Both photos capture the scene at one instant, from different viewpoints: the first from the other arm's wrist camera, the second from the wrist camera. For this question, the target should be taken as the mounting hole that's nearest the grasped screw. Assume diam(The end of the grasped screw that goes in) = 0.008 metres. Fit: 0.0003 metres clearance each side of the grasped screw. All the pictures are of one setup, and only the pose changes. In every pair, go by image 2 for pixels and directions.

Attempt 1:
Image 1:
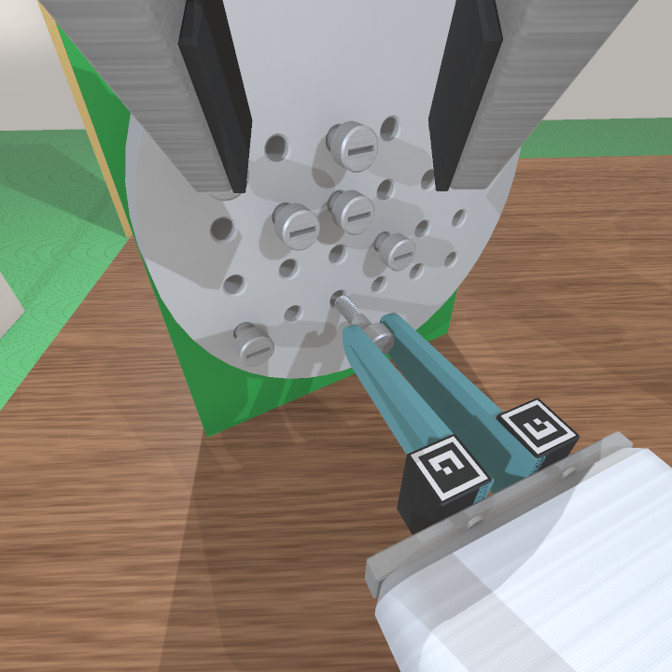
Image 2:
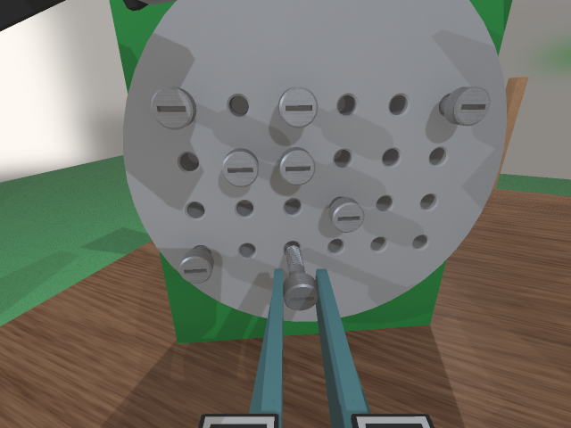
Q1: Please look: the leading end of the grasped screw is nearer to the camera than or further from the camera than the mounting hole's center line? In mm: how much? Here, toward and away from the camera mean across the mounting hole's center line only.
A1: 0 mm
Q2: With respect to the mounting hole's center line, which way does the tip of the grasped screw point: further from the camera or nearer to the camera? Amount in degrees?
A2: 5 degrees nearer
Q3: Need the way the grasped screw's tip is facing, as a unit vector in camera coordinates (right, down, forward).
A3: [-0.08, -0.48, 0.87]

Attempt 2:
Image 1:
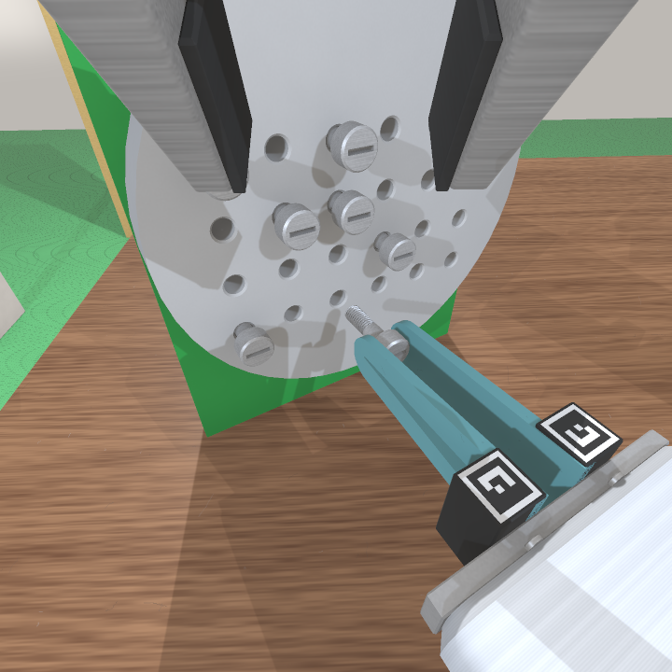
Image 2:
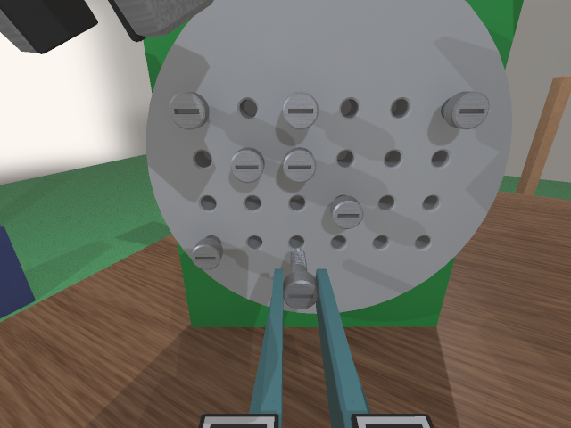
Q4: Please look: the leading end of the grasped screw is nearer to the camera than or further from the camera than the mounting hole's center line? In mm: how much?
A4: 0 mm
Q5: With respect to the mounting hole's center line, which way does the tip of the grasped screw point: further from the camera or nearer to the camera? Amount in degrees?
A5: 0 degrees
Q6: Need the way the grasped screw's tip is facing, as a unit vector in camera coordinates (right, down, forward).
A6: [0.00, -0.39, 0.92]

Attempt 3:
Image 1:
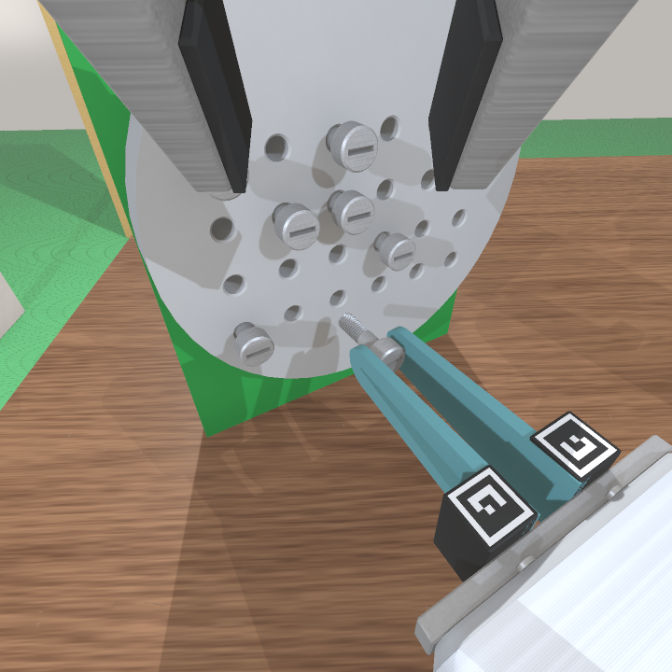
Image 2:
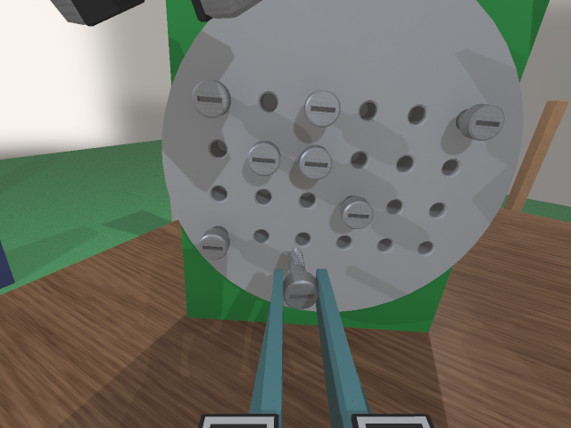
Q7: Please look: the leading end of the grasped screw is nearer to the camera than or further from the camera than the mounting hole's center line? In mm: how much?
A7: 0 mm
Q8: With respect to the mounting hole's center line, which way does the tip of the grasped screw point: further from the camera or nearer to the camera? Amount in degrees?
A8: 0 degrees
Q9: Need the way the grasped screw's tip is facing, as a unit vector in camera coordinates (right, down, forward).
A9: [-0.05, -0.40, 0.92]
